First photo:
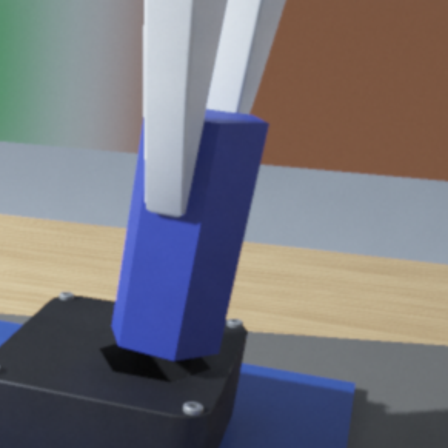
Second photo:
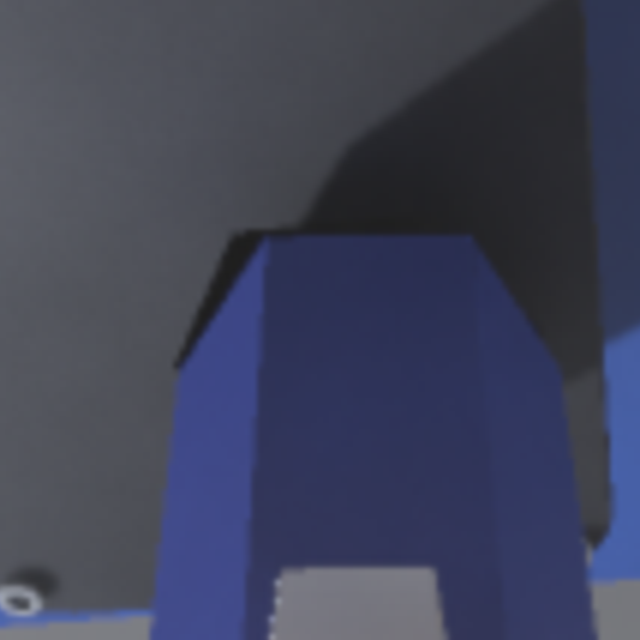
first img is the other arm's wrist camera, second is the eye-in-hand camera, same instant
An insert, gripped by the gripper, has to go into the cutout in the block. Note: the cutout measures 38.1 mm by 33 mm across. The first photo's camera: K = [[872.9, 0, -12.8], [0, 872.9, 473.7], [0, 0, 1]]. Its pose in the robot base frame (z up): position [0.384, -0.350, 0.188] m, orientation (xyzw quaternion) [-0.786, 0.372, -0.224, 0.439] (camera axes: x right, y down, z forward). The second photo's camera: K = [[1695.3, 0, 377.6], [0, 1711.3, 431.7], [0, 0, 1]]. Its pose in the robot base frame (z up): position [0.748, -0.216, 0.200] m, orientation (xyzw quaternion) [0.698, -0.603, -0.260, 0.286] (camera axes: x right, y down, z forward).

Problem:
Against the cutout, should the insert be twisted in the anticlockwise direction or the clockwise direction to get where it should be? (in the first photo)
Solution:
anticlockwise

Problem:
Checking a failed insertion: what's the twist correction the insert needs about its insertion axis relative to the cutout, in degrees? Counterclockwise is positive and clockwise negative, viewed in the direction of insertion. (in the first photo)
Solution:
7.6°

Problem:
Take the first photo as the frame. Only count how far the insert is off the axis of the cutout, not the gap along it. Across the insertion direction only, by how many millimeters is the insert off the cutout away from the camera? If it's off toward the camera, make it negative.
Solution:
+2.2 mm

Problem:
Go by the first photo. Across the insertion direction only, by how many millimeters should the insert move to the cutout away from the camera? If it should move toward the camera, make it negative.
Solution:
-2.2 mm

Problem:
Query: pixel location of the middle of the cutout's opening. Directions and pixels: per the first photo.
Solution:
(154, 358)

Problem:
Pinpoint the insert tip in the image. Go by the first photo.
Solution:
(163, 339)

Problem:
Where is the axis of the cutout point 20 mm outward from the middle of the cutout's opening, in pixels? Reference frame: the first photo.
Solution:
(161, 300)

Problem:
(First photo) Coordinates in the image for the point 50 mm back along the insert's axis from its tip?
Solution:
(192, 183)

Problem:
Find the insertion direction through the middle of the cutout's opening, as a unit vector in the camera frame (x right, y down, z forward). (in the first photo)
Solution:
[-0.03, 0.86, 0.51]

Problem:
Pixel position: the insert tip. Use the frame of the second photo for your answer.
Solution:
(369, 371)

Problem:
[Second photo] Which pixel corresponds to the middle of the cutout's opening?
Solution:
(355, 350)

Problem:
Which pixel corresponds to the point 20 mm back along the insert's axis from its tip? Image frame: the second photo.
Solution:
(371, 518)

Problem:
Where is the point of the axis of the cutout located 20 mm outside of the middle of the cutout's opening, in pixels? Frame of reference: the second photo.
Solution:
(350, 496)

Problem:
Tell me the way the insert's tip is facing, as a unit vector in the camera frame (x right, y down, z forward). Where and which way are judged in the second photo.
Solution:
[-0.01, -0.68, 0.74]

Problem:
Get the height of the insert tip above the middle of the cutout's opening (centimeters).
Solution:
0.61 cm

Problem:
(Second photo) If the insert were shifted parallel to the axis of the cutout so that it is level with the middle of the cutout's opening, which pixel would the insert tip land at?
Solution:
(370, 329)

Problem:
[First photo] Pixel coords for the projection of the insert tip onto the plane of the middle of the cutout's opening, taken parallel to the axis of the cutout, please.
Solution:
(161, 356)

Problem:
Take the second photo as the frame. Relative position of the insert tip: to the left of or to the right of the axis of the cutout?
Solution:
right

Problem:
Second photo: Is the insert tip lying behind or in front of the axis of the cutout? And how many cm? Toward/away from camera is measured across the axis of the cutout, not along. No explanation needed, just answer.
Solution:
in front, 0.29 cm

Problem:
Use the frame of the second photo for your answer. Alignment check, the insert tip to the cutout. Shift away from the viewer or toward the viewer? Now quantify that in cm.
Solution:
away, 0.29 cm
